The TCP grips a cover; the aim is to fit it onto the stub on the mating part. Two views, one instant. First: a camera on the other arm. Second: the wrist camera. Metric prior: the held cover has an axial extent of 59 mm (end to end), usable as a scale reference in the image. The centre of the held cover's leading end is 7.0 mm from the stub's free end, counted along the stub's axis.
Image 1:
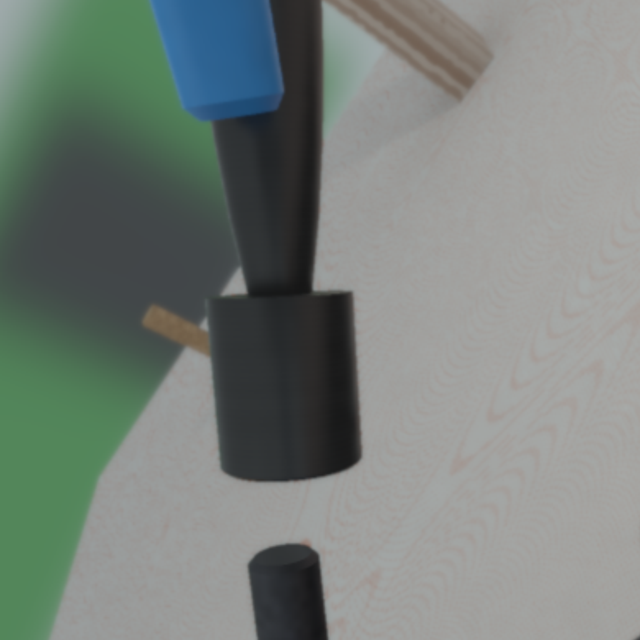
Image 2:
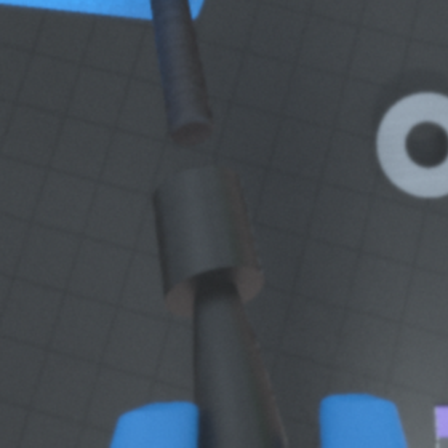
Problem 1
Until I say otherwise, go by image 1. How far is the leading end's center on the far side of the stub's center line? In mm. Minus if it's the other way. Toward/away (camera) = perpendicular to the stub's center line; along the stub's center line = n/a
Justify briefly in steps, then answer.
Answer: Image 1: leading end at (292, 463), stub at (282, 554)
Image 2: leading end at (197, 190), stub at (192, 133)
Let g be the gap along the axis, d the offset away from image 1's camera, and s the offset to the right in image 1
s ≈ 1.5 mm
In image 1 it looks 6.3 mm out along the axis: 0.94 g + 0.35 d = 6.3
In image 2 it looks -0.5 mm across the axis (right is positive): 1.0 d + 0.01 s = -0.5
Solving: g = 6.9 mm, d = -0.5 mm
Answer: -0.5

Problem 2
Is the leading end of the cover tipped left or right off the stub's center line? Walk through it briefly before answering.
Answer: Leading end at (292, 463)
20 mm back along its center line: (272, 181)
If it were straight, that would be at (260, 181)
The difference has a component of 11.5 px right
At about 14.84 px/mm, that's 11.5 / 14.84 = 0.8 mm
Its rear end leans asin(0.8 / 20) = 2° that way, so its leading end points left
Answer: Left

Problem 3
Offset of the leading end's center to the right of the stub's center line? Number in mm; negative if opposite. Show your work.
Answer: Leading end at (292, 463), stub at (282, 554)
Gap along the axis ≈ 7.0 mm
Pushed straight on, it lands at (302, 553)
Its miss has a component of 19.9 px right
Scale that way ≈ 13.56 px/mm
Offset = 19.9 / 13.56 = 1.5 mm
Answer: 1.5

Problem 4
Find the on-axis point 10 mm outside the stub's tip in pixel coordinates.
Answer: (267, 424)

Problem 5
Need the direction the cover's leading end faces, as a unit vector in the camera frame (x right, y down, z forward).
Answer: [0.04, 0.98, 0.19]

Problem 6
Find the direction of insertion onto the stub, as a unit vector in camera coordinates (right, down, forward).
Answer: [0.08, 0.98, 0.20]

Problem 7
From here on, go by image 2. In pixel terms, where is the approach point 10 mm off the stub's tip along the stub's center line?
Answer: (204, 204)

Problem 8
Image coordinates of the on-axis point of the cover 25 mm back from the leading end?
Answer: (237, 421)

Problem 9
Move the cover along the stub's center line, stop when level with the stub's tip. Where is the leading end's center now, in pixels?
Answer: (189, 142)

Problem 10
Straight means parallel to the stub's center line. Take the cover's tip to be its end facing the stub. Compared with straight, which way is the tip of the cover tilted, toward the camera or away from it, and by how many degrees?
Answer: Toward the camera, 2°

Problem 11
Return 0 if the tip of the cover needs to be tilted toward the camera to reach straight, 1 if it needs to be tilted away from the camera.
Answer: 1
